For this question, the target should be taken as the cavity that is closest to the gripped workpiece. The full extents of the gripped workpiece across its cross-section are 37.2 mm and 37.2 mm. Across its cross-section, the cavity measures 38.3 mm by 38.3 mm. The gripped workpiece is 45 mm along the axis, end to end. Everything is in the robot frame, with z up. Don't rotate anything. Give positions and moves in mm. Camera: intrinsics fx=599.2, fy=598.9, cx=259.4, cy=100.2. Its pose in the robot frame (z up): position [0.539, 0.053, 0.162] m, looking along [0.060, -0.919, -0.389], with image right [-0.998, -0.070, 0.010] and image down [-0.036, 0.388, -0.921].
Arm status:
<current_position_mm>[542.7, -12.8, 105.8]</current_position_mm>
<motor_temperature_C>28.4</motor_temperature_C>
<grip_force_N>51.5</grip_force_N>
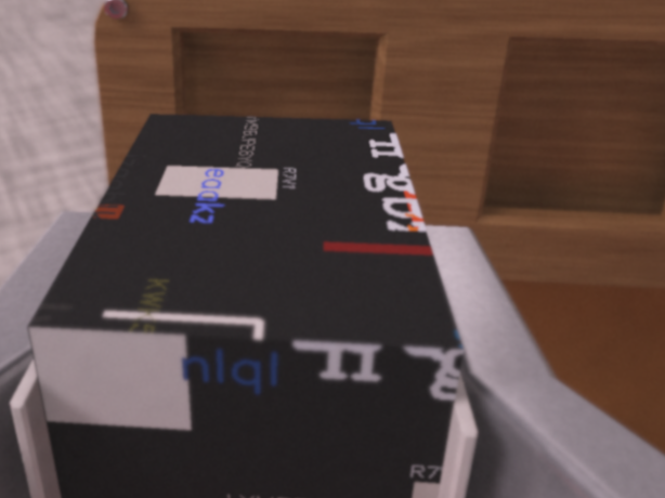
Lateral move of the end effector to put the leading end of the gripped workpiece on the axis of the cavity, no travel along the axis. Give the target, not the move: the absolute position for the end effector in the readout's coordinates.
[542.7, -12.8, 110.4]
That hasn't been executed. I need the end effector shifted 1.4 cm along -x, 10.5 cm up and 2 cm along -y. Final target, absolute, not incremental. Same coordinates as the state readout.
[528.7, -32.8, 210.8]
